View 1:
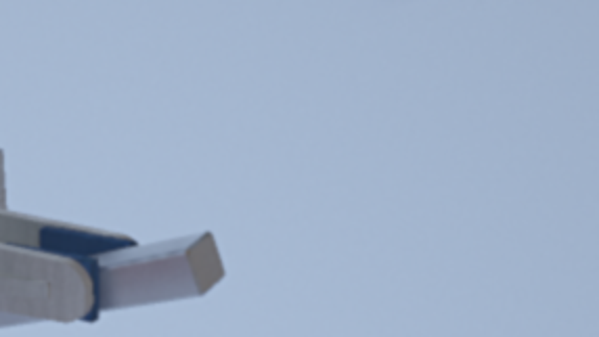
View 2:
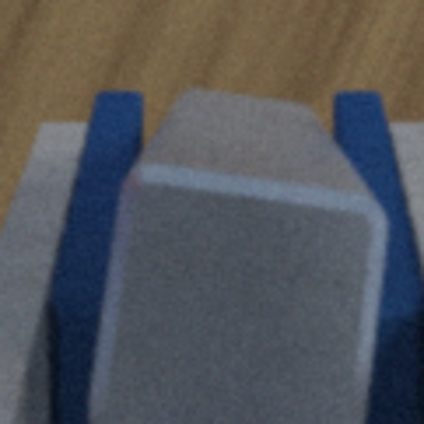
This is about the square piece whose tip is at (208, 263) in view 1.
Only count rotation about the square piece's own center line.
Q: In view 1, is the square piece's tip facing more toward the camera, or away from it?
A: toward
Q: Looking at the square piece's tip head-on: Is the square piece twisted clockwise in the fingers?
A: no
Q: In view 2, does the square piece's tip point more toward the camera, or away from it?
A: away
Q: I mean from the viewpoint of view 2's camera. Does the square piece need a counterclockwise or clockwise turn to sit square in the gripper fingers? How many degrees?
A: 8° counterclockwise
